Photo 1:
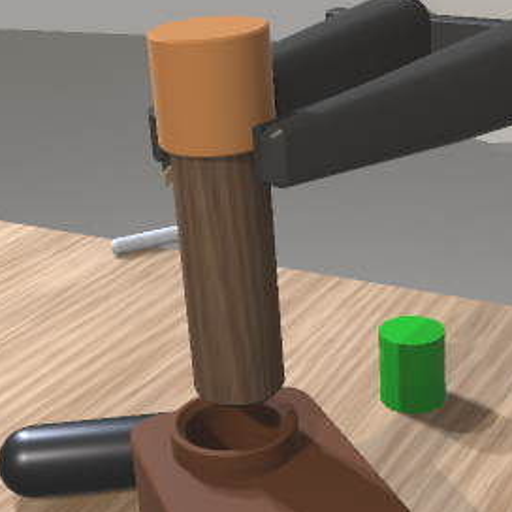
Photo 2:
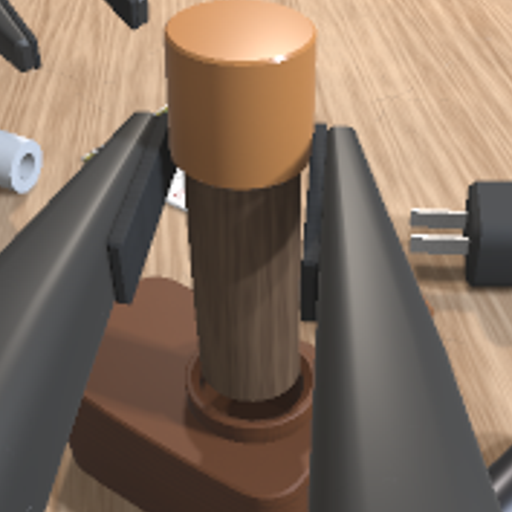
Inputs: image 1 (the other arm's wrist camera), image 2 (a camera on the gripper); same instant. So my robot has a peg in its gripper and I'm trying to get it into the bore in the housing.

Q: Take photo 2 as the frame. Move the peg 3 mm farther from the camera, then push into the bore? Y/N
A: Yes. It's already straight, so go ahead.
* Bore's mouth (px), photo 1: (233, 419)
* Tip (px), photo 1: (240, 388)
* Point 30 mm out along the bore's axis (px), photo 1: (221, 283)
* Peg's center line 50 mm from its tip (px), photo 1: (219, 153)
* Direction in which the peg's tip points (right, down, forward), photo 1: [0.08, 0.93, 0.36]
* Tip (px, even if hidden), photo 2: (250, 370)
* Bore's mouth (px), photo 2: (251, 376)
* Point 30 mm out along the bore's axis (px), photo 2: (246, 270)
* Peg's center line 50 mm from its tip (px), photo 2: (242, 163)
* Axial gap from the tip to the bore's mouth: 6 mm
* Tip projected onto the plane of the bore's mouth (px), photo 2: (251, 387)
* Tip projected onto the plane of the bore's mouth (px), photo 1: (242, 412)
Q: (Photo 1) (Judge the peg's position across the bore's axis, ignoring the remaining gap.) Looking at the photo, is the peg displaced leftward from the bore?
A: No
